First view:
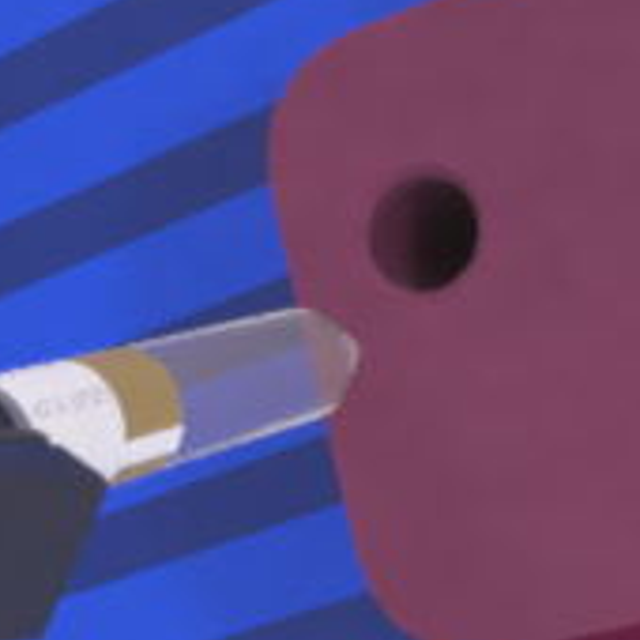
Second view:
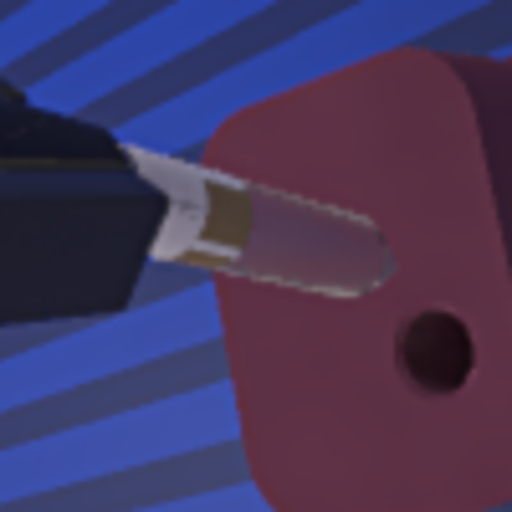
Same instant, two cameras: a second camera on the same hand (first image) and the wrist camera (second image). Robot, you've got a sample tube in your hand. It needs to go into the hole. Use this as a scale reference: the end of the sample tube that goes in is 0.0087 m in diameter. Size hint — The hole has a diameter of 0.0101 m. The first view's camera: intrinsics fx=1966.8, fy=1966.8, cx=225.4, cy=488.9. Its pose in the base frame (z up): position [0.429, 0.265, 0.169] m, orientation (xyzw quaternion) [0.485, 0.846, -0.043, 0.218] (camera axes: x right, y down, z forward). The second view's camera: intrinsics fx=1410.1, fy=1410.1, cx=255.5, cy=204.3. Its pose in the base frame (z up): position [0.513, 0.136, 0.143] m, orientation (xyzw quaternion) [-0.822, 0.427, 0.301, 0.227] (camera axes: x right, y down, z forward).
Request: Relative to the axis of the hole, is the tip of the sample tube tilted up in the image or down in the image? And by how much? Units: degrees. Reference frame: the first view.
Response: up, 11°
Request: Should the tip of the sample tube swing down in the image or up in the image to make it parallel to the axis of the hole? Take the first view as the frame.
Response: down
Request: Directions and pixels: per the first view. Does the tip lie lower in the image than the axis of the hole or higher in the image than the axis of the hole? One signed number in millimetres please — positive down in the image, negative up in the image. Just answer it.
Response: 10.7
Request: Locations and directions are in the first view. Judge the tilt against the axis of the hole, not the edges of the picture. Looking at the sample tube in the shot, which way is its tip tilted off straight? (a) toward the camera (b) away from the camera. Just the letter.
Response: a
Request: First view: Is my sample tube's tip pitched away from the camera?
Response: No.
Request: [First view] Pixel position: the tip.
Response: (347, 351)
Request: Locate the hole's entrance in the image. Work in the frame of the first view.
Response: (418, 232)
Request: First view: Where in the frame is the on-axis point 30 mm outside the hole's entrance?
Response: (268, 188)
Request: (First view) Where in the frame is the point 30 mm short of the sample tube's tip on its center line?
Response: (139, 409)
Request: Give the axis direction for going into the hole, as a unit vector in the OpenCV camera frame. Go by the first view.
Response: [0.44, -0.01, 0.90]
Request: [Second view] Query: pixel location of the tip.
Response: (388, 266)
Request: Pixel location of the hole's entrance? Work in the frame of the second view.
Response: (433, 352)
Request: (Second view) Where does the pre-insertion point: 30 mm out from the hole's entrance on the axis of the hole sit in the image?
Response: (262, 378)
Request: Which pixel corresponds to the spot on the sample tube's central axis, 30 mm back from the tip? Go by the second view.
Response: (224, 223)
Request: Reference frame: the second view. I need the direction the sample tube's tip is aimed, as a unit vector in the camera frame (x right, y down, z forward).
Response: [0.59, 0.17, 0.79]
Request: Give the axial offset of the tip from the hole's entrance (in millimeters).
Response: 11.2 mm
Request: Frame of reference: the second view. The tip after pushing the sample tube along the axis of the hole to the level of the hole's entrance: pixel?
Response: (446, 262)
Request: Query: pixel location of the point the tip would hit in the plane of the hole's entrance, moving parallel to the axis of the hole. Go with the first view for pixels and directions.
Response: (398, 357)
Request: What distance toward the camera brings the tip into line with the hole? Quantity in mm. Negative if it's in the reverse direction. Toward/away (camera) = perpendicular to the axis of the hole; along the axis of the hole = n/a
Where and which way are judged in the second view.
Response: -3.4
